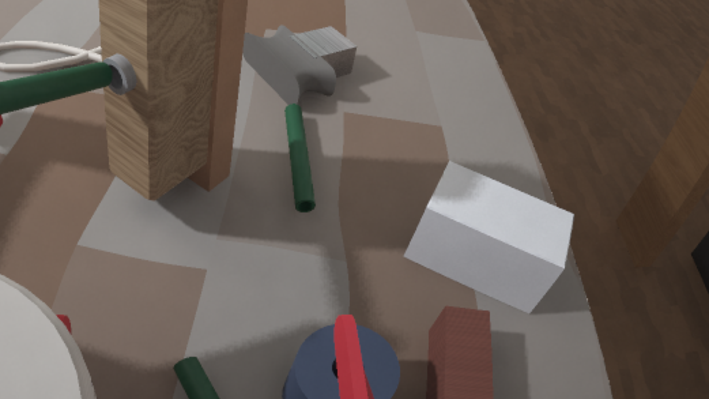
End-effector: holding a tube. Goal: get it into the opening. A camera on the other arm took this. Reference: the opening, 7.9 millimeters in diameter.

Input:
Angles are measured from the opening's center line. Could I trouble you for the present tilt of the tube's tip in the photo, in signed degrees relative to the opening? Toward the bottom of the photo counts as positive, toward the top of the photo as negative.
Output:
+8°
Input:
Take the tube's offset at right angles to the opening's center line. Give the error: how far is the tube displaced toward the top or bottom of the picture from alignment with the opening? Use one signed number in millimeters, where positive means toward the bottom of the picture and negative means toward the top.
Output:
-2 mm
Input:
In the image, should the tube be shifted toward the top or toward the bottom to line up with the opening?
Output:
Toward the bottom
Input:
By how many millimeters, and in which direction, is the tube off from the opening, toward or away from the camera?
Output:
3 mm away from the camera
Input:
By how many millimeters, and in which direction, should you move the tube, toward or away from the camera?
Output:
3 mm toward the camera
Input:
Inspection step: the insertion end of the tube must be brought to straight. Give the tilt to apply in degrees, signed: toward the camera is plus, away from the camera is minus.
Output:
23°
